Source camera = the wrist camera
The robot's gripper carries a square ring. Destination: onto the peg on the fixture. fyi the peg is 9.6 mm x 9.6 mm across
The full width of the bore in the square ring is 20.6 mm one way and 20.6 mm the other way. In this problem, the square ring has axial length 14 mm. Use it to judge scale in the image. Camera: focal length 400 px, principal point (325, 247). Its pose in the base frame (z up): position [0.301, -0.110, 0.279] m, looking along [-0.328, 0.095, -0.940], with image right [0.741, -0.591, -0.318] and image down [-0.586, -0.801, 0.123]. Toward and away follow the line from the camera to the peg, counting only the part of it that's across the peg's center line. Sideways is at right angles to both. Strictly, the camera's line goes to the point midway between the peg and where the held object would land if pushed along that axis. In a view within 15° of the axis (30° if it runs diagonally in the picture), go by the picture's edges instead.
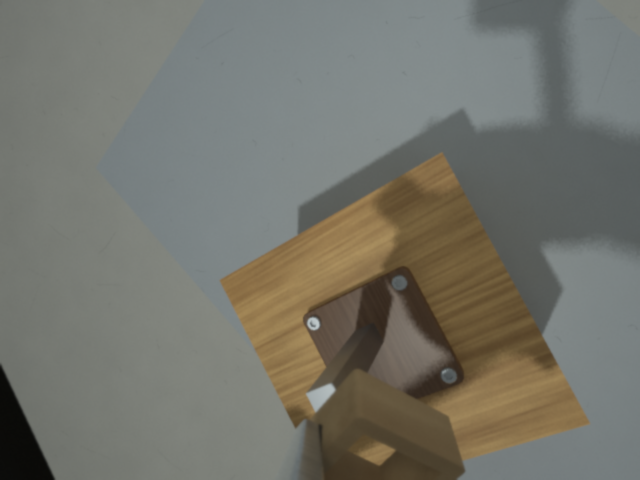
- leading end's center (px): (370, 427)
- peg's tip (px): (326, 402)
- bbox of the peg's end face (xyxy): [305, 382, 346, 421]
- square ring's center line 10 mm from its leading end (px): (373, 463)
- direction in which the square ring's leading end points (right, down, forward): [0.03, -0.43, 0.90]
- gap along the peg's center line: 16.4 mm
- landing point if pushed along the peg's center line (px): (382, 396)
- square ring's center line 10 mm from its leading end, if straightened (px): (360, 451)
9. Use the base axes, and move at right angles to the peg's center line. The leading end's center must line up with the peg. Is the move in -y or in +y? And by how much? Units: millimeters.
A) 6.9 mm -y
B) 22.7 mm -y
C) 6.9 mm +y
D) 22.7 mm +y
C
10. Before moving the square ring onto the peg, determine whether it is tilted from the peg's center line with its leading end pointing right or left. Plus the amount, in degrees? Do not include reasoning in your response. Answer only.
22.2° left
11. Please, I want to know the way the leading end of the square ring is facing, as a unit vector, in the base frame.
[-0.02, 0.41, -0.91]
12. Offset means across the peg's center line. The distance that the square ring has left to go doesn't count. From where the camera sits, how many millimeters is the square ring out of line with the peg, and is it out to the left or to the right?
13.5 mm, to the right
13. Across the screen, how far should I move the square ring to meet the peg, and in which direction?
13.5 mm to the left
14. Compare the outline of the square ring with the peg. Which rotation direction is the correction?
Clockwise
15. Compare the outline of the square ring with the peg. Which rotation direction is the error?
Counterclockwise
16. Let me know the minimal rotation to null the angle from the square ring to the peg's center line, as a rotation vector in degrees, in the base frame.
[-24, -1, 0]
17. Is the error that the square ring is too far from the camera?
No
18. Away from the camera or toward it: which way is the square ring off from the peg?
toward
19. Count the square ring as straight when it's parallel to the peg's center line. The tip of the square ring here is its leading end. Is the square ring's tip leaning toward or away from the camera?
It's leaning toward the camera.
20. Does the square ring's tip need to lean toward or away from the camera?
It needs to lean away from the camera.
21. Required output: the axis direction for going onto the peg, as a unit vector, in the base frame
[0.00, 0.00, -1.00]
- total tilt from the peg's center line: 24.3°
